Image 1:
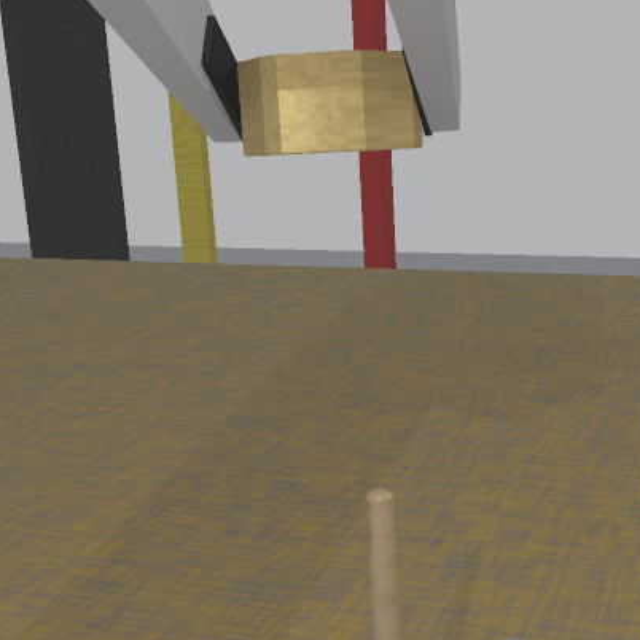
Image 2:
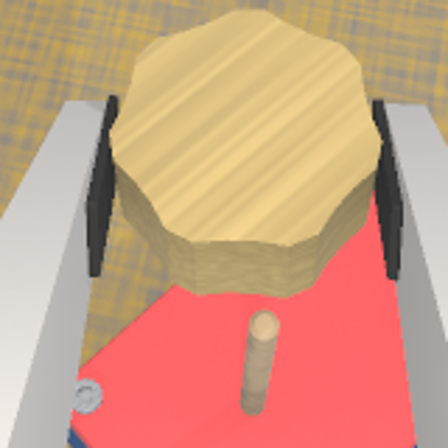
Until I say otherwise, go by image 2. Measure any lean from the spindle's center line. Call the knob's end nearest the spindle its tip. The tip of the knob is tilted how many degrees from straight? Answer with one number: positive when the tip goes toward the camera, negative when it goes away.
+5°
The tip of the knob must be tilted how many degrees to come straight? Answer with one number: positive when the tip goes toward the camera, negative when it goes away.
-5°
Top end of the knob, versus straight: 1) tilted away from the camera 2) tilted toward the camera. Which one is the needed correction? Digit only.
2
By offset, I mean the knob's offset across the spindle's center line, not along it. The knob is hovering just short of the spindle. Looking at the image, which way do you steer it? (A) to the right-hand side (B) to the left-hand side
A
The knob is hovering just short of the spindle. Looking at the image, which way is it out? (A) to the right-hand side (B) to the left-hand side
B
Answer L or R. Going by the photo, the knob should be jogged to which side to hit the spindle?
R
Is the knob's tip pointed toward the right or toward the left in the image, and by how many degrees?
Toward the right, 2°
